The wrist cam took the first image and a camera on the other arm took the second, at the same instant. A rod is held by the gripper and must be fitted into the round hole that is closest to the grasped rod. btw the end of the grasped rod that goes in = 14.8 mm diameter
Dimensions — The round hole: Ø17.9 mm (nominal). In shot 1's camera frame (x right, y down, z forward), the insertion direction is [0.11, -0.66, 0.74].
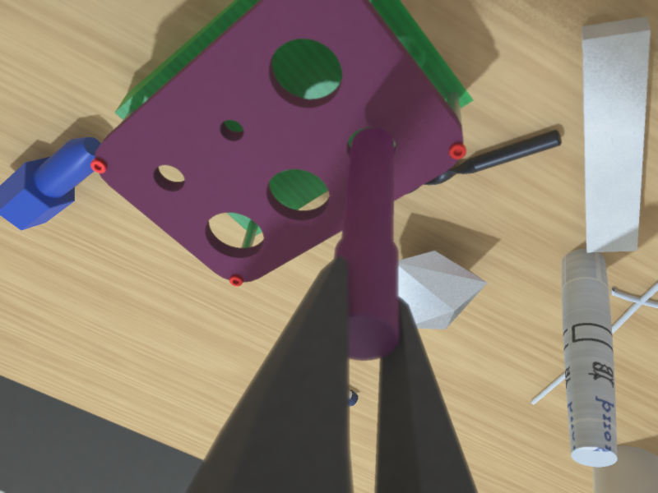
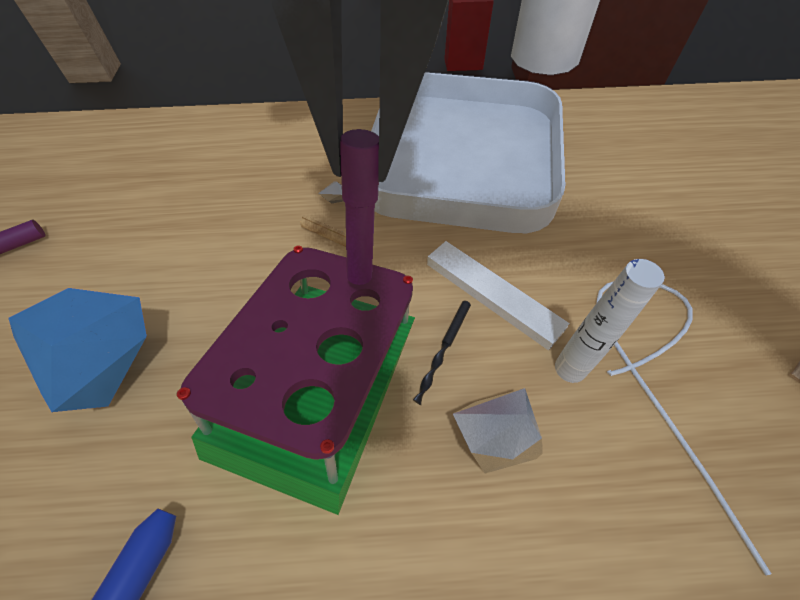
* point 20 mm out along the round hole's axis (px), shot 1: [367, 180]
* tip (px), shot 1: [372, 146]
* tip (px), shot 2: [359, 275]
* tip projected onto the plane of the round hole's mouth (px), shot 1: [374, 128]
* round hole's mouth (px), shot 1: [371, 148]

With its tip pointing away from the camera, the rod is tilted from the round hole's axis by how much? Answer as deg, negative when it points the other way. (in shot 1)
-1
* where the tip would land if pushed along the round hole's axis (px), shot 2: [359, 289]
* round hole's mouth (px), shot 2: [365, 299]
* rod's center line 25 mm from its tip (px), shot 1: [370, 190]
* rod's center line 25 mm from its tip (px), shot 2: [359, 242]

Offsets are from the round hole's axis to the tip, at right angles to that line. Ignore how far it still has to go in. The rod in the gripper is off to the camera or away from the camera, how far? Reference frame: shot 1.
To the camera, 9 mm.

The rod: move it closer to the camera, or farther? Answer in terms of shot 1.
Farther
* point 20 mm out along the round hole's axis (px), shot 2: [364, 275]
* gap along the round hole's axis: 12 mm

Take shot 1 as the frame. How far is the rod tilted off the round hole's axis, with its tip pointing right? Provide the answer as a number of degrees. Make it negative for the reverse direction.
-1
